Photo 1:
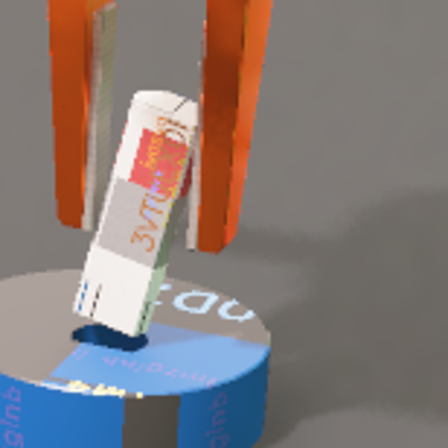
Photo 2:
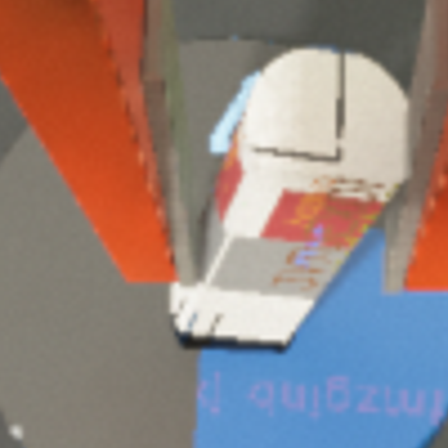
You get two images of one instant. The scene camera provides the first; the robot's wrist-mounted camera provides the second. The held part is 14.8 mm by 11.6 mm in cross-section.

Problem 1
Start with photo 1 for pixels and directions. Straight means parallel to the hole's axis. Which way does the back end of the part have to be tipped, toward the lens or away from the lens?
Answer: Away from the lens
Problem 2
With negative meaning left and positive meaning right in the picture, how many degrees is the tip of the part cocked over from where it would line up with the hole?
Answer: -12°
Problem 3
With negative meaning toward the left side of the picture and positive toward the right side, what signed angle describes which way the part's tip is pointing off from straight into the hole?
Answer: -12°
